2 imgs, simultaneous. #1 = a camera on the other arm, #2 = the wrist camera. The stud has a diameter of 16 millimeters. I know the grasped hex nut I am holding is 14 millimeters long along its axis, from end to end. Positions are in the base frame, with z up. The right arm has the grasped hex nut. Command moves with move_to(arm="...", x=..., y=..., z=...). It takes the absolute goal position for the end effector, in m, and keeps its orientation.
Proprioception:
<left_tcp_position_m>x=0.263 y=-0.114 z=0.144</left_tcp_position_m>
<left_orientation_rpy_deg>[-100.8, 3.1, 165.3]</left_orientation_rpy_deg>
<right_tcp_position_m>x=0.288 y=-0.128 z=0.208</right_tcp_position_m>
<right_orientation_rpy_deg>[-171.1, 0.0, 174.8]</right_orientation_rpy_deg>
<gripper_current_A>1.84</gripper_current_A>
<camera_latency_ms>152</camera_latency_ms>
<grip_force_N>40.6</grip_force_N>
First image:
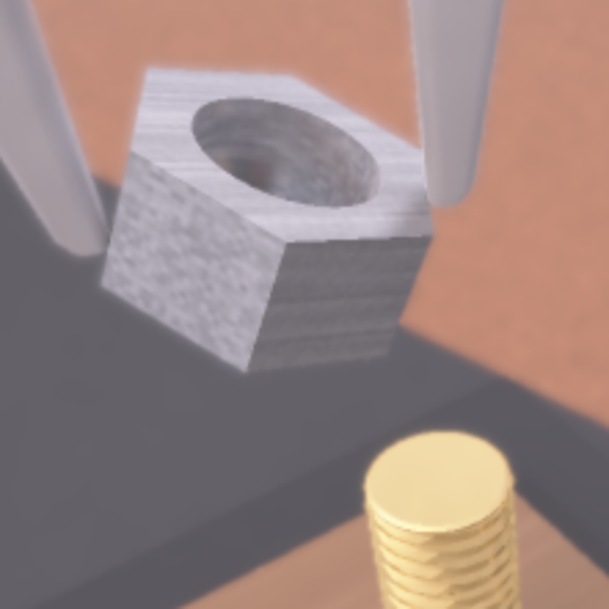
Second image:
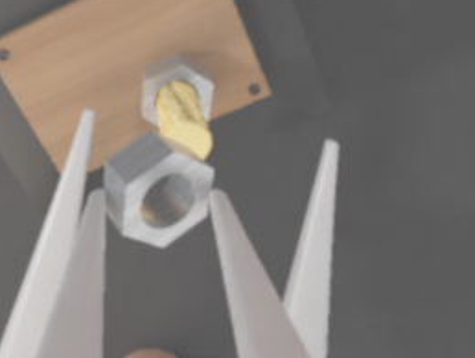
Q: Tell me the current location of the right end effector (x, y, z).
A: x=0.288 y=-0.128 z=0.208
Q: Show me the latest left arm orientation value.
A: [-100.8, 3.1, 165.3]
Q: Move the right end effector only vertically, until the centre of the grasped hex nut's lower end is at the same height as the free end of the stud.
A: move_to(arm="right", x=0.288, y=-0.128, z=0.183)
